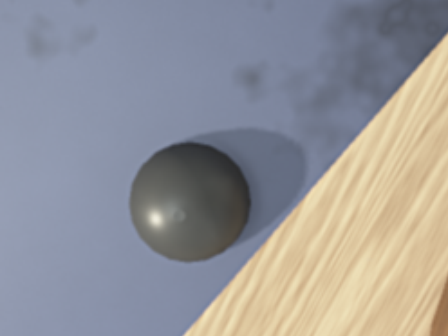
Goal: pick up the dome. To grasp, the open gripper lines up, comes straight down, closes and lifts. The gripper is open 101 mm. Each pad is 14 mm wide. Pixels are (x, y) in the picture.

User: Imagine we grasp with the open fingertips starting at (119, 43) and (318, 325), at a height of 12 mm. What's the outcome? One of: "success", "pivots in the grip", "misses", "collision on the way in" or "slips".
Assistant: slips
